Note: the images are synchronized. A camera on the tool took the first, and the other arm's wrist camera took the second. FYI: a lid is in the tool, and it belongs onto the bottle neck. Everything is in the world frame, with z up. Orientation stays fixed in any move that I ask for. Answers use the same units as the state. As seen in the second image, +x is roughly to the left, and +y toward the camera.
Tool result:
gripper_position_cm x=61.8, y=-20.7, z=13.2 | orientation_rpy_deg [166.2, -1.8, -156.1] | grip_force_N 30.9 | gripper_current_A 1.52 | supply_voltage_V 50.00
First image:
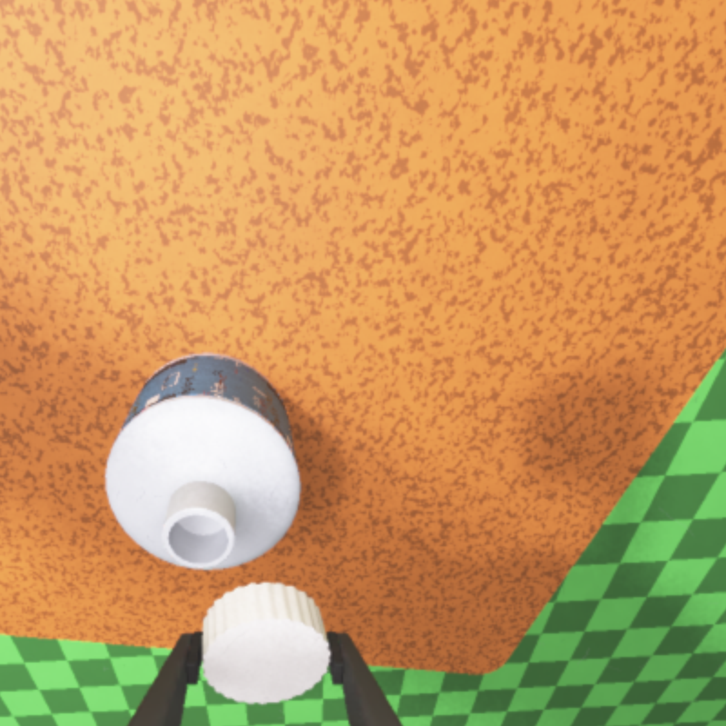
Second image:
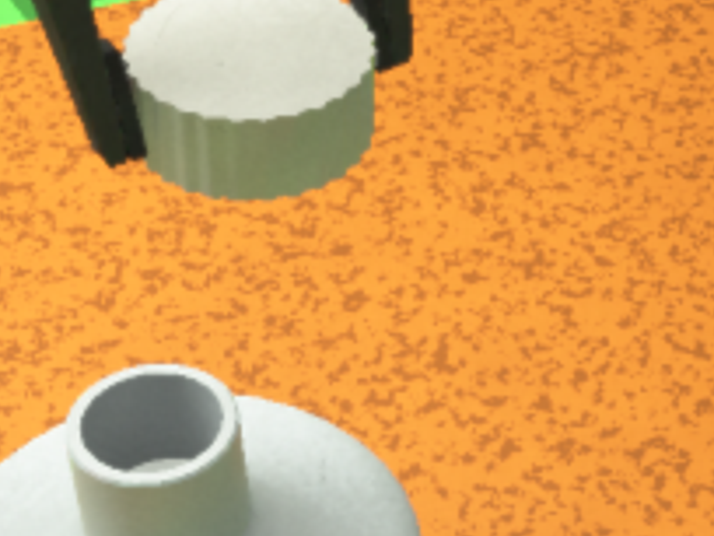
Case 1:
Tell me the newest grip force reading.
30.9 N

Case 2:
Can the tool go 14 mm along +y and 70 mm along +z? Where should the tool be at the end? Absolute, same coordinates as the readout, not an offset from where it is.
x=61.8, y=-19.3, z=20.2
